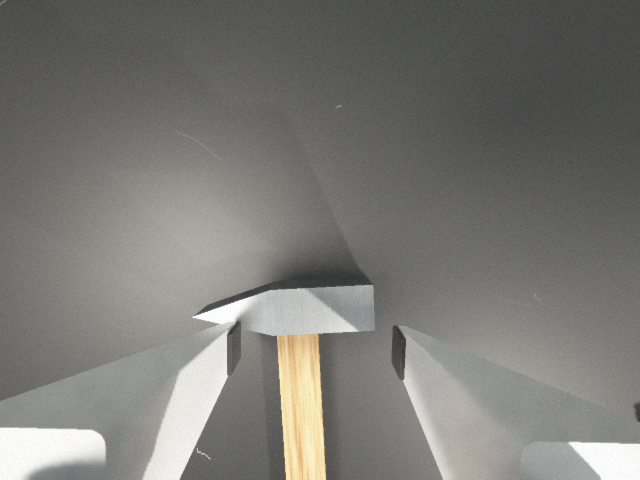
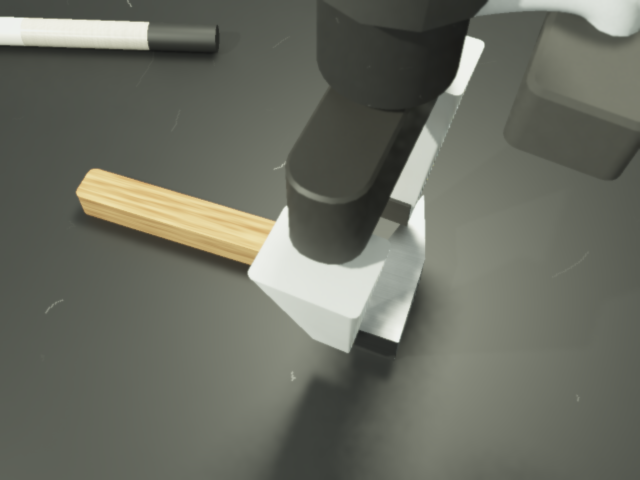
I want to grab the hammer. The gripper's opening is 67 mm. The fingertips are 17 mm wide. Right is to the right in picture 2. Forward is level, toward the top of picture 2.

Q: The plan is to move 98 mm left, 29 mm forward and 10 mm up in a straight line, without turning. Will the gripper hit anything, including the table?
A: No
